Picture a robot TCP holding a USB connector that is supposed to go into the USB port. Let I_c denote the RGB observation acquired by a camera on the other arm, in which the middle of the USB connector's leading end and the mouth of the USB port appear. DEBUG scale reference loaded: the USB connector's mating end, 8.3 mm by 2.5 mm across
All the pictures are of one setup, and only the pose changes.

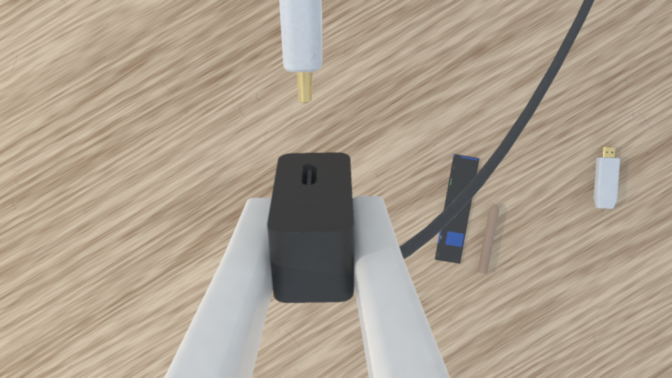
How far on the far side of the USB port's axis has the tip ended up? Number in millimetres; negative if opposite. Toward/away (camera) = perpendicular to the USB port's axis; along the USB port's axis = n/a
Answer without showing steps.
0.0
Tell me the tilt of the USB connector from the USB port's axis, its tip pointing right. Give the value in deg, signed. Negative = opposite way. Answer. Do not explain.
0

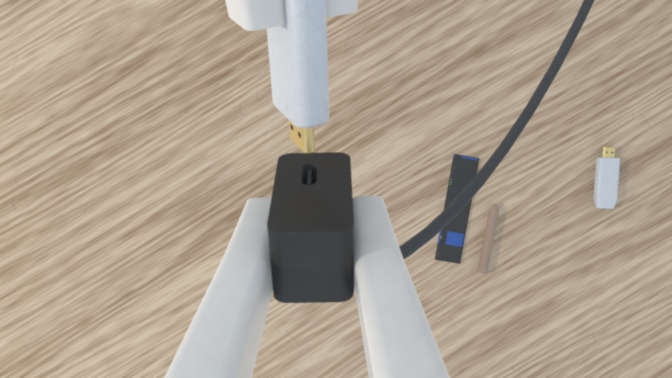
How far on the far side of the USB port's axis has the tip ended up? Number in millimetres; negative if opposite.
-1.2
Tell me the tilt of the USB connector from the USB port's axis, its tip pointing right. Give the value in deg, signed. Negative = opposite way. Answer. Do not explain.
0

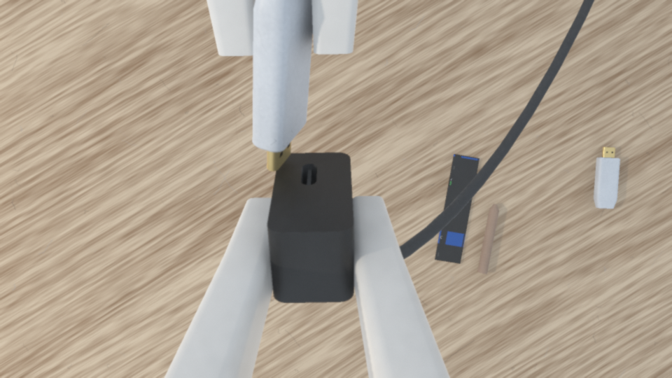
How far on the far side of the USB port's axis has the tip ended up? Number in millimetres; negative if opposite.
+4.4
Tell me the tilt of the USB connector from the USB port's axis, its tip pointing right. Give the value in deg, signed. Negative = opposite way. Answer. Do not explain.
-5
